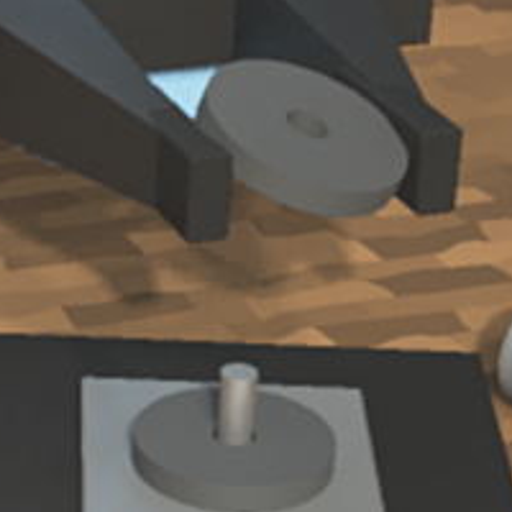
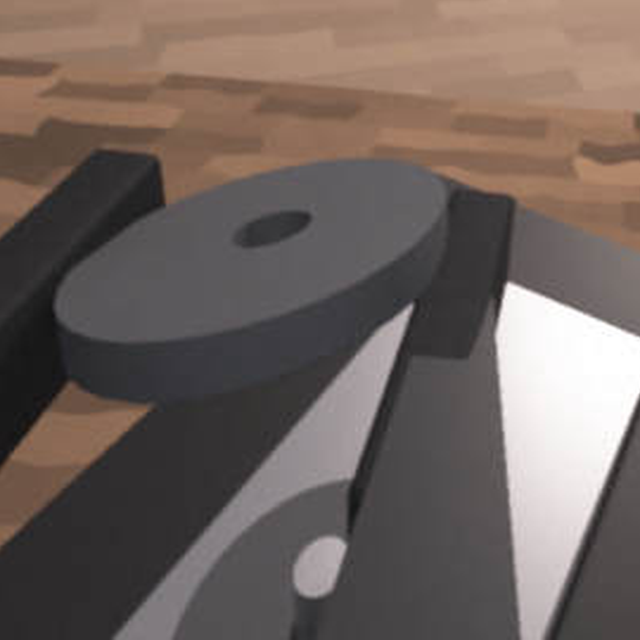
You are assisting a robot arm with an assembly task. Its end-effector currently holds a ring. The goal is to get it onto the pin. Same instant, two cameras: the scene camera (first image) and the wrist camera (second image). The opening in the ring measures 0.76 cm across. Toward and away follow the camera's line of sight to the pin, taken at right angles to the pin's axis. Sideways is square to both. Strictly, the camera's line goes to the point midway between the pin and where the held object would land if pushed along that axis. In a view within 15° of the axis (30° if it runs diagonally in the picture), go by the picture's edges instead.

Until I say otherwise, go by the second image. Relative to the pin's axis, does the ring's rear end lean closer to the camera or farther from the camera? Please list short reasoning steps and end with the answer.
If it were straight, the ring would be seen about 45° from end-on
It's seen about 64° from end-on
Its rear end leans 64 - 45 = 19° farther from the camera, so its leading end points closer to the camera
Answer: Farther
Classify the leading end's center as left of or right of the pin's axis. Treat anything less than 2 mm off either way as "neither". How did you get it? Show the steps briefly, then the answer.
Leading end at (278, 278), pin at (321, 565)
Gap along the axis ≈ 42.4 mm
Pushed straight on, it lands at (289, 534)
Its miss has a component of 32.9 px left
Scale that way ≈ 9.51 px/mm
Offset = 32.9 / 9.51 = 3.5 mm
Answer: Left
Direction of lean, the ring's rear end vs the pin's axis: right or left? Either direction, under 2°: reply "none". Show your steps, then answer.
Leading end at (278, 278)
10 mm back along its center line: (266, 187)
If it were straight, that would be at (275, 202)
The difference has a component of 9.1 px left
At about 11.1 px/mm, that's 9.1 / 11.1 = 0.8 mm
Its rear end leans asin(0.8 / 10) = 5° that way, so its leading end points right
Answer: Left
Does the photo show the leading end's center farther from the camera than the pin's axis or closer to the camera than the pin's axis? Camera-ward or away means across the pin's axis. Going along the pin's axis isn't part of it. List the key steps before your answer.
The second image: leading end at (278, 278), pin at (321, 565)
The first image: leading end at (294, 151), pin at (239, 372)
Let g be the gap along the axis, d the offset away from the second image's camera, and s the offset to the right in the second image
s ≈ -3.5 mm
In the second image it looks 24.9 mm out along the axis: 0.49 g + 0.87 d + 0.03 s = 24.9
In the first image it looks 37.3 mm out along the axis: 0.88 g - 0.29 d - 0.36 s = 37.3
Solving: g = 42.5 mm, d = 4.8 mm
Answer: Farther
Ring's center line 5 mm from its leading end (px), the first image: (306, 127)
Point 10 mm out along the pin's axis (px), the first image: (243, 320)
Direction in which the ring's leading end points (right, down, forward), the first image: [-0.31, 0.75, 0.58]
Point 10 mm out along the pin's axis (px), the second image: (320, 512)
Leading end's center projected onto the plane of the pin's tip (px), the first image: (274, 376)
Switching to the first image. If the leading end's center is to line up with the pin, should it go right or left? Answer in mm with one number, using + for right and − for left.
-6.0
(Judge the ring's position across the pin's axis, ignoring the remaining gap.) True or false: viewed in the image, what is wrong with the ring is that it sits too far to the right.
True
